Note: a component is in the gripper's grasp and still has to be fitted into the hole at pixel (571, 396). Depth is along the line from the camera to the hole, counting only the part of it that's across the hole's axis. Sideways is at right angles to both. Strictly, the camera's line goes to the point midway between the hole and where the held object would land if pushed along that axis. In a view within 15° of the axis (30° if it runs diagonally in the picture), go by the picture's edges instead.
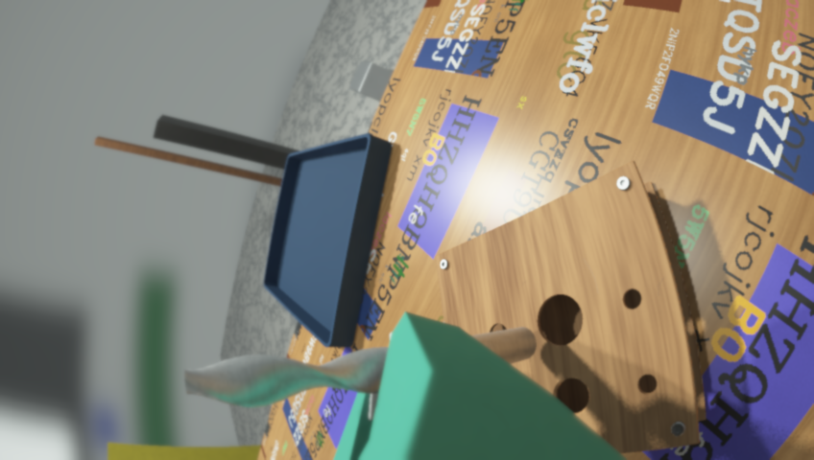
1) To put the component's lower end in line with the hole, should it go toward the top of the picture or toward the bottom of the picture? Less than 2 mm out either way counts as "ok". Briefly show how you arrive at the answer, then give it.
Leading end at (525, 342), hole at (571, 396)
Gap along the axis ≈ 7.8 mm
Pushed straight in, it lands at (538, 340)
Its miss has a component of 63.4 px toward the top of the picture
Scale that way ≈ 3.17 px/mm
Offset = 63.4 / 3.17 = 20.0 mm
Final answer: Down
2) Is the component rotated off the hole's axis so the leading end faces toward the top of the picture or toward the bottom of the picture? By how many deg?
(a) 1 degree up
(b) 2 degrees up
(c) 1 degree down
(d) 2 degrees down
b
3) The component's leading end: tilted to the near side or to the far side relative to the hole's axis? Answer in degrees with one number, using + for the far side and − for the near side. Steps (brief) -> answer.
Leading end at (525, 342)
50 mm back along its center line: (375, 370)
If it were straight, that would be at (386, 357)
The difference has a component of 15.3 px to the far side
At about 2.83 px/mm, that's 15.3 / 2.83 = 5.4 mm
Its back end leans asin(5.4 / 50) = 6° that way, so its leading end points to the near side
Final answer: -6
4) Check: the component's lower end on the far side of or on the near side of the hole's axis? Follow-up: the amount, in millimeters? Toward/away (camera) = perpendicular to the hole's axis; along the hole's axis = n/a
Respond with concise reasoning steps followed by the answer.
Leading end at (525, 342), hole at (571, 396)
Gap along the axis ≈ 7.8 mm
Pushed straight in, it lands at (538, 340)
Its miss has a component of 17.9 px to the far side
Scale that way ≈ 2.86 px/mm
Offset = 17.9 / 2.86 = 6.3 mm
Final answer: Far side, 6.3 mm
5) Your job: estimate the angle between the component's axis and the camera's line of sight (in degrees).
38 degrees
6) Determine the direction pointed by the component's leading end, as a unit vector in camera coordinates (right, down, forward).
[0.83, 0.08, 0.55]
